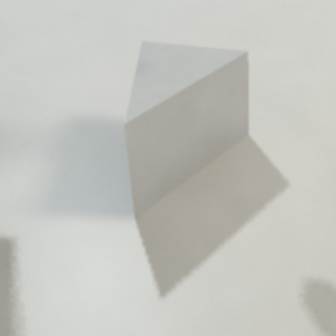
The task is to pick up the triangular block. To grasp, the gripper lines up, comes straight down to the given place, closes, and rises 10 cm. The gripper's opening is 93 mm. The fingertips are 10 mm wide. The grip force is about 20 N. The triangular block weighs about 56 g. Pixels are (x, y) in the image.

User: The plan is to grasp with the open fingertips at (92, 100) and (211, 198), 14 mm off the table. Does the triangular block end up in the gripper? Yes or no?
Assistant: Yes
